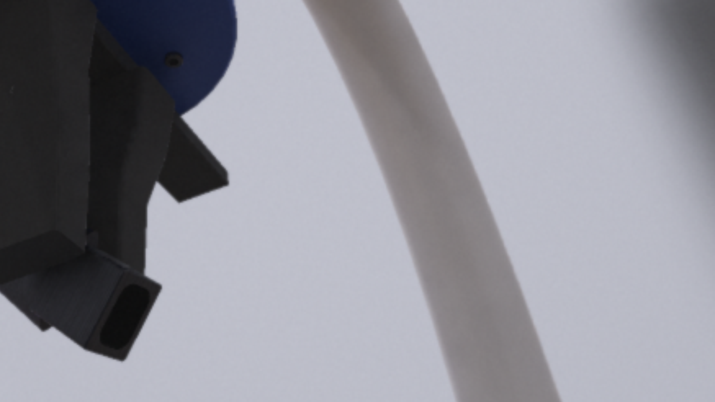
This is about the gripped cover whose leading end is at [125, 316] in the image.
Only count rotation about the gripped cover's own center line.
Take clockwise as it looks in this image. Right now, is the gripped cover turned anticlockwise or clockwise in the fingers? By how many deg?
10 degrees anticlockwise
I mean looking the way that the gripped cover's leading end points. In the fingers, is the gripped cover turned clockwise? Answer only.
yes
